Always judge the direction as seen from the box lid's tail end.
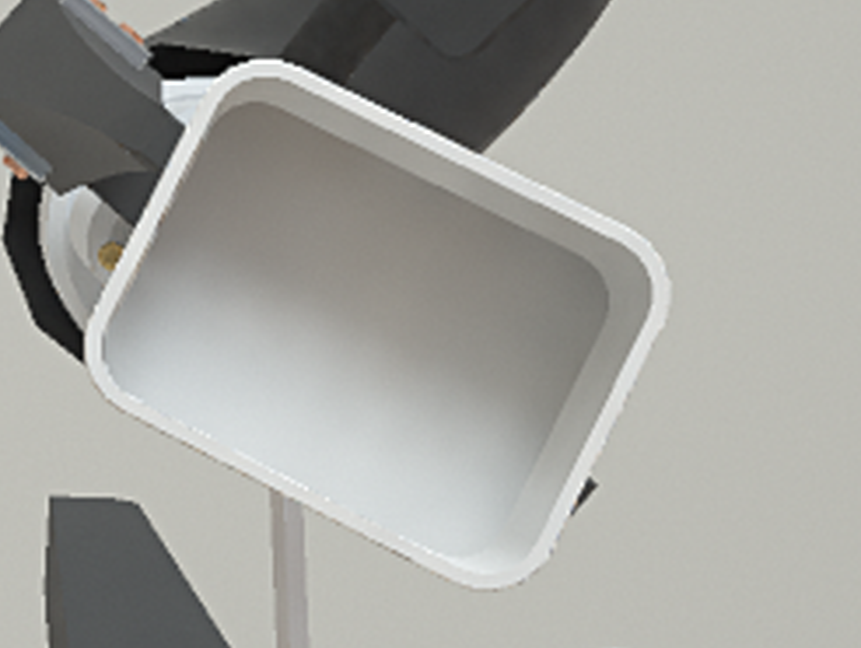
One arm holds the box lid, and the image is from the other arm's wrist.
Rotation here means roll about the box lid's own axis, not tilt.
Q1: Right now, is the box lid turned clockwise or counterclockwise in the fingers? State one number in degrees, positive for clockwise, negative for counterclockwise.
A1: 13.9
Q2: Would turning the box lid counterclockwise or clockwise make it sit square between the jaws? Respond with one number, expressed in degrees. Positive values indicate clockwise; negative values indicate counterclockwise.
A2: -13.9
